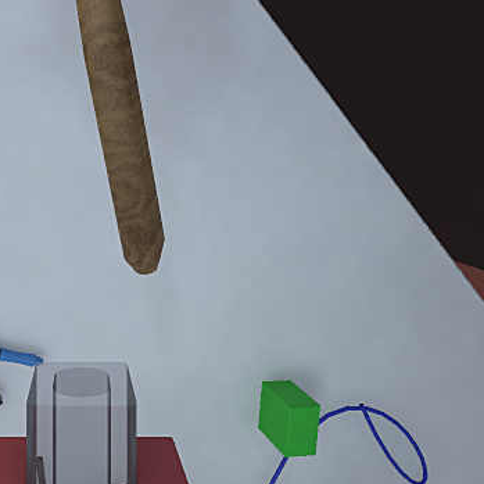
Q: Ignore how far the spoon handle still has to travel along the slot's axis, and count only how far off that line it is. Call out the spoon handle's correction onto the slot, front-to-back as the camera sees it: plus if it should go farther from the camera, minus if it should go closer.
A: -30.2 mm

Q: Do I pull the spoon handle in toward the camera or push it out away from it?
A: Pull it in toward the camera, 30.2 mm.

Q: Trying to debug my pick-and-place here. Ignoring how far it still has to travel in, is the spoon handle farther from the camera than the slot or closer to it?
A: Farther

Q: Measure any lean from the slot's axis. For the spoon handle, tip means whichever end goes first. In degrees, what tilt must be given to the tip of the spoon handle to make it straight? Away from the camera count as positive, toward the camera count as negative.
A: -20°

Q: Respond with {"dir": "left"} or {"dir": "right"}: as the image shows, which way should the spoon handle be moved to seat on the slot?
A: {"dir": "left"}

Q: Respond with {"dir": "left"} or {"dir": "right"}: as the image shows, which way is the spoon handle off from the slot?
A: {"dir": "right"}

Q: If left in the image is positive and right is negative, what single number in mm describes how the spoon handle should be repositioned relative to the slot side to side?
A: +12.1 mm

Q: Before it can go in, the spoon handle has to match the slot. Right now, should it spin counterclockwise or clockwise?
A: counterclockwise

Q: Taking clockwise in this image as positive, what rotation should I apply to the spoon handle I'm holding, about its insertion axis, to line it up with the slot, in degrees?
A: -18°

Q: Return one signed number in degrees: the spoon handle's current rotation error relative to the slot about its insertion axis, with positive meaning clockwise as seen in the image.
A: 18

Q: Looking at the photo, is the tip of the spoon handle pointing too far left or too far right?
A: It's pointing too far right.
